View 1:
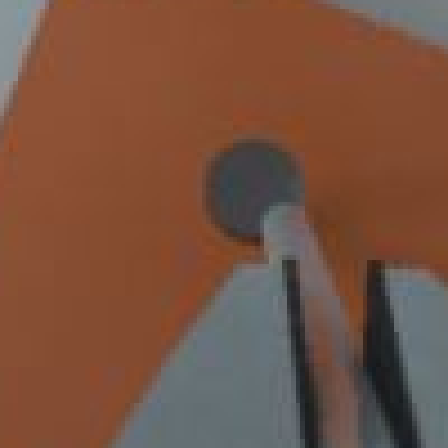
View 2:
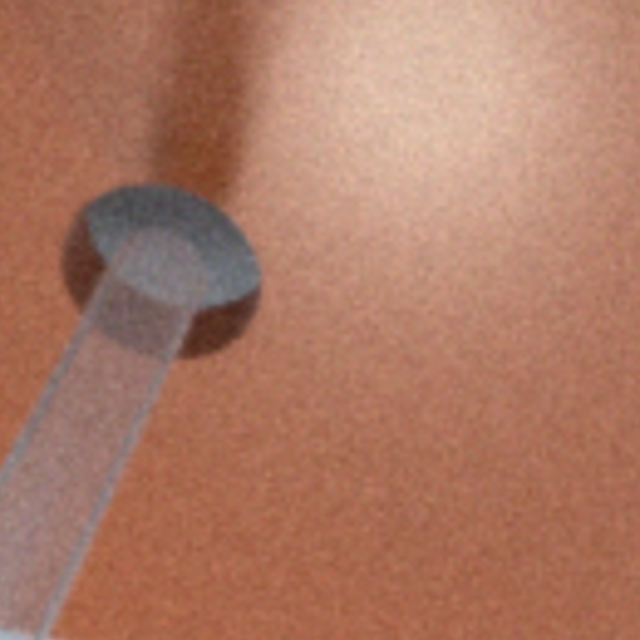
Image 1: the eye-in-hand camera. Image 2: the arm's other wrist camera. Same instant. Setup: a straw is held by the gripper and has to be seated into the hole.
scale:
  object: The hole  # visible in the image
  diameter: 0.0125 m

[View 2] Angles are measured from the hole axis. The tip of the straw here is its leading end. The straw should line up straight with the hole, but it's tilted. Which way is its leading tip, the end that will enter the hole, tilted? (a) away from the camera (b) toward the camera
a
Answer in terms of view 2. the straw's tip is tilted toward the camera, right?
no
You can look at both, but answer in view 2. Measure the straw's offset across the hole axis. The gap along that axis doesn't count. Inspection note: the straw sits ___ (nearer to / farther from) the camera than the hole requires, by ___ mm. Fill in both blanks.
Nearer to, 4.4 mm
